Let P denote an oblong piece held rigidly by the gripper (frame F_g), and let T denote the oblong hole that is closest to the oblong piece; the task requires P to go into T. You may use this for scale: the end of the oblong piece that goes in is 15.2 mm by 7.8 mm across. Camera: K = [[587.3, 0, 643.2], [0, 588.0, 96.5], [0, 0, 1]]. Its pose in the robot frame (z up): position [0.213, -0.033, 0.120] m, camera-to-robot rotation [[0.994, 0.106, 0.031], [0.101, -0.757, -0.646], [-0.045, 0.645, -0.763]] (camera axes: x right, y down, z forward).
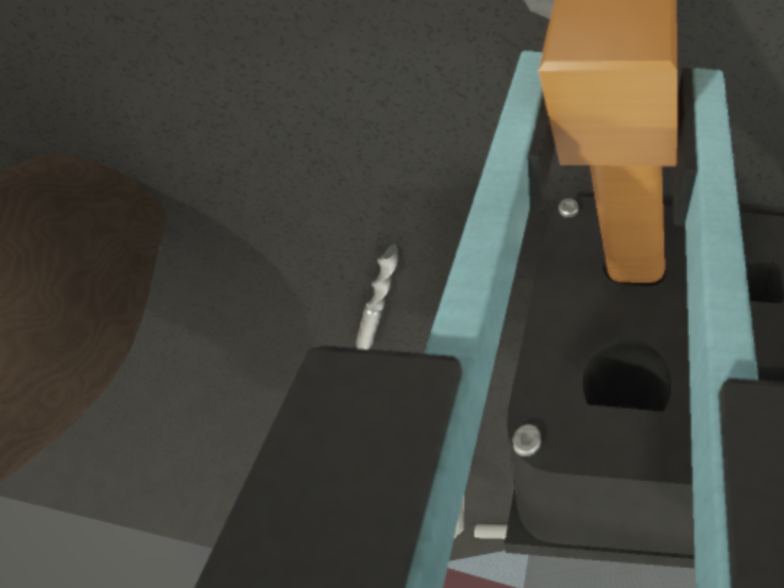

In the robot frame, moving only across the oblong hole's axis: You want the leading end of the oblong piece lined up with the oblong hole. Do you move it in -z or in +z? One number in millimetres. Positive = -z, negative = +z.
2.4
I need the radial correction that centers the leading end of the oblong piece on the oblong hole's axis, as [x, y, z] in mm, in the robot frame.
[-0.2, 0.0, -2.4]
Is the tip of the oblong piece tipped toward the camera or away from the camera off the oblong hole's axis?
Away
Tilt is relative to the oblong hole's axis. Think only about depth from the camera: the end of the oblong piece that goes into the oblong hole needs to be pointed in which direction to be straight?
Toward the camera
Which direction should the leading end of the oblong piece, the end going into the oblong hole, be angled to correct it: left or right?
left
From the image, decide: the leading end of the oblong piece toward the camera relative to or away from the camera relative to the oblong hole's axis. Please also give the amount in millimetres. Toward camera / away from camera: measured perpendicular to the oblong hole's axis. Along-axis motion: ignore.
Toward, 2.4 mm
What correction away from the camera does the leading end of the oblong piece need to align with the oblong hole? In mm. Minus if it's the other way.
2.4
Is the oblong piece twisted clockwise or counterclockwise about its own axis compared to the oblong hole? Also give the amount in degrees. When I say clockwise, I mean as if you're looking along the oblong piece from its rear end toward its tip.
Counterclockwise, 1°
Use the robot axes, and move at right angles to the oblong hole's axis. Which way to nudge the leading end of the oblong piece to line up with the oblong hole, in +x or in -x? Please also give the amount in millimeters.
-x, 0.2 mm
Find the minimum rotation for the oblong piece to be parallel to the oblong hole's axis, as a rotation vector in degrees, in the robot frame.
[-6, 0, -8]
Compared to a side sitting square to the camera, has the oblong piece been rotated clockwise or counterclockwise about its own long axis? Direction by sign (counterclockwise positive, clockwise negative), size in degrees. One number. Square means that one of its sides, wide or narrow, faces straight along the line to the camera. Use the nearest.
-8
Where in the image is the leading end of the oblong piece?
(636, 268)
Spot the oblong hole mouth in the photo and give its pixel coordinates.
(634, 268)
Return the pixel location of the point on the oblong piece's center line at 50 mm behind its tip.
(624, 150)
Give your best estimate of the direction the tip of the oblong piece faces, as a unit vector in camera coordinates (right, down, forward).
[0.04, 0.69, 0.72]
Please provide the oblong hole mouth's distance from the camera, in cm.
16.8 cm
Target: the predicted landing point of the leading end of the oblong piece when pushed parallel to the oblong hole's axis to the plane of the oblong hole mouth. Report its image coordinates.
(634, 276)
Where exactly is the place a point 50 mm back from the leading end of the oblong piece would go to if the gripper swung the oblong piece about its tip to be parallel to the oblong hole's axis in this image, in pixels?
(657, 133)
